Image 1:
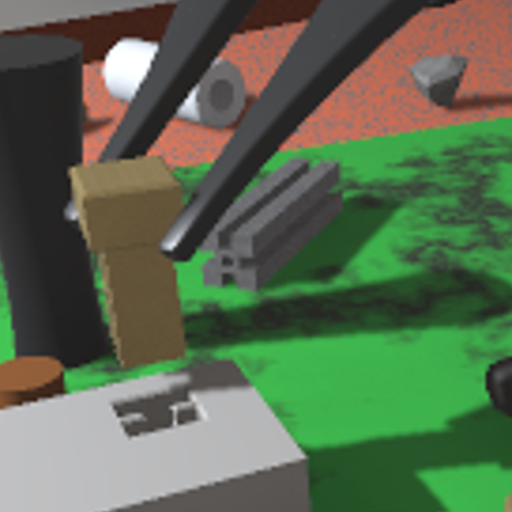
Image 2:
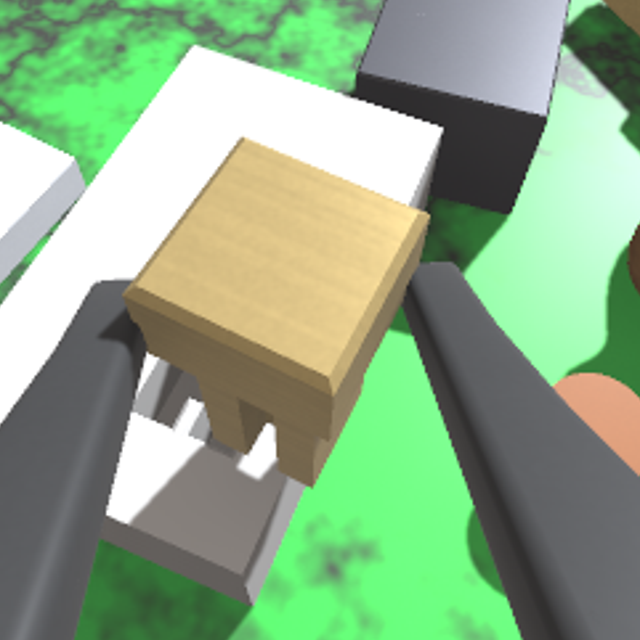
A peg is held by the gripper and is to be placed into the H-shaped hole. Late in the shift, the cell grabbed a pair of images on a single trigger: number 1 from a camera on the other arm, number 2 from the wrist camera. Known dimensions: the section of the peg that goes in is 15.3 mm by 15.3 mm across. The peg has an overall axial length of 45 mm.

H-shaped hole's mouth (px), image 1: (158, 409)
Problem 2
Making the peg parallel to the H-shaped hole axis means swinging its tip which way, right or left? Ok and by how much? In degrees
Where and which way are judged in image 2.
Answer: 0°
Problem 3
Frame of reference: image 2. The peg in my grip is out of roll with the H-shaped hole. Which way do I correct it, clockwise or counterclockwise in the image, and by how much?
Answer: Counterclockwise, by 4°.
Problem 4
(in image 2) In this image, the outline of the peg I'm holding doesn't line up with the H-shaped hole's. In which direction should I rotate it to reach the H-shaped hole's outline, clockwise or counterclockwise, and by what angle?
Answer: Counterclockwise, 4°.
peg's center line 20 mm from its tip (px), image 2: (287, 356)
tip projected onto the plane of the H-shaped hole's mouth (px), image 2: (290, 434)
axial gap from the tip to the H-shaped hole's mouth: 8.0 mm
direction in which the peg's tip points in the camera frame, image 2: [-0.05, 0.54, 0.84]
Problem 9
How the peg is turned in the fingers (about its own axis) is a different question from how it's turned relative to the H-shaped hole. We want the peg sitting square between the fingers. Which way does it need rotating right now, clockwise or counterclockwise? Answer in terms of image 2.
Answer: It needs rotating counterclockwise, by 31°.
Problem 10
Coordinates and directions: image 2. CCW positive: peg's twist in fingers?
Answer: -31°
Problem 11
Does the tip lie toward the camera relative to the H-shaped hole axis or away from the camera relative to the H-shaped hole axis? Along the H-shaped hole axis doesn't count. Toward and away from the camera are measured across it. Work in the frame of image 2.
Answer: toward
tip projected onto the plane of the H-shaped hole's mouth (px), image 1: (153, 378)
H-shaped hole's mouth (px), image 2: (205, 380)
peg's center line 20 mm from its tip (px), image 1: (138, 273)
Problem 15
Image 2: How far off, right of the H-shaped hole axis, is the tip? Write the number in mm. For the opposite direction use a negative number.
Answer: 11.2
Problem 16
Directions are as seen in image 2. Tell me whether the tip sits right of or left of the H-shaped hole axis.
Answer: right
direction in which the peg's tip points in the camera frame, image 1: [0.01, 0.88, 0.48]
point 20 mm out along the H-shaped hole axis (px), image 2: (190, 321)
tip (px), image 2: (289, 415)
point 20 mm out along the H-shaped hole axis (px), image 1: (147, 333)
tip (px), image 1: (149, 349)
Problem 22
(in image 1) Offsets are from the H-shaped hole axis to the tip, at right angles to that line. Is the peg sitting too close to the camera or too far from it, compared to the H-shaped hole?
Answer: Too far
